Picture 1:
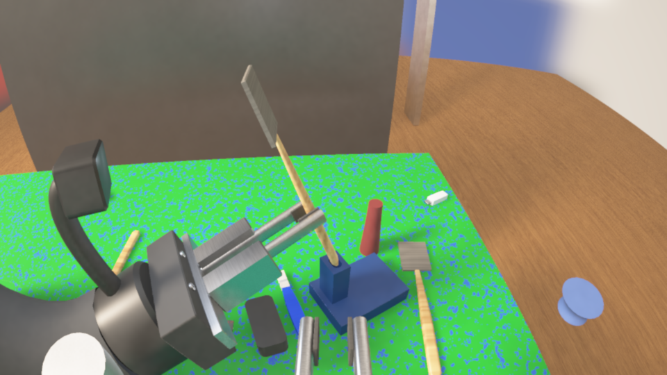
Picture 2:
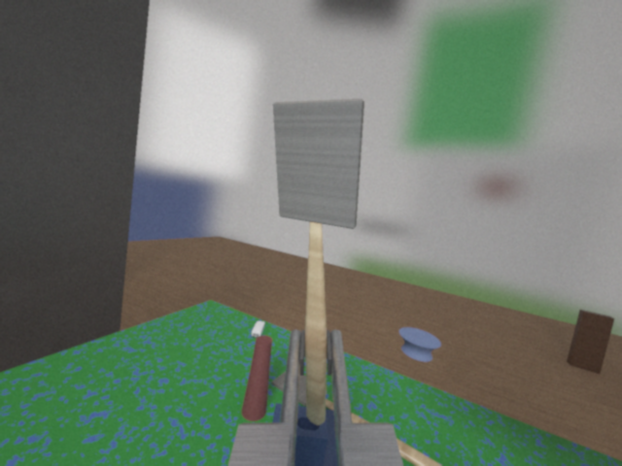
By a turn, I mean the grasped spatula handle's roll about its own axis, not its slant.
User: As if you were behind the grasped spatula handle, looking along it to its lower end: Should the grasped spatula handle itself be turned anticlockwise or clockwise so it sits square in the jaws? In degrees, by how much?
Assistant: Anticlockwise, 25°
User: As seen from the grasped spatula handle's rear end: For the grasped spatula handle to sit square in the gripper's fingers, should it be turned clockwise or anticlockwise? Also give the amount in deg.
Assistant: Anticlockwise, 25°
